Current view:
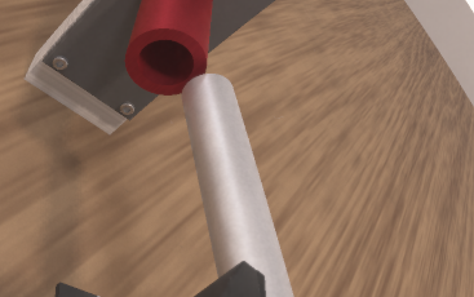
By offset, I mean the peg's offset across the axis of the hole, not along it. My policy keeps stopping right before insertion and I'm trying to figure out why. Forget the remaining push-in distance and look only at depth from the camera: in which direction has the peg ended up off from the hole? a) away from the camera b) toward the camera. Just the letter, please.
a

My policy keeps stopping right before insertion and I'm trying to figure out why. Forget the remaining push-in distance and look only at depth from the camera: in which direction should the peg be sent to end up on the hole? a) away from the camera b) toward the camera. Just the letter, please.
b

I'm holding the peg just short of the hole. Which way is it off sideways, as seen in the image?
Right.

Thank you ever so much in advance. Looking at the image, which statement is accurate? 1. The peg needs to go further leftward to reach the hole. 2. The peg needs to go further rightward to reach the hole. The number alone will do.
1

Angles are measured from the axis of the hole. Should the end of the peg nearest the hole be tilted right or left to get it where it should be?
right
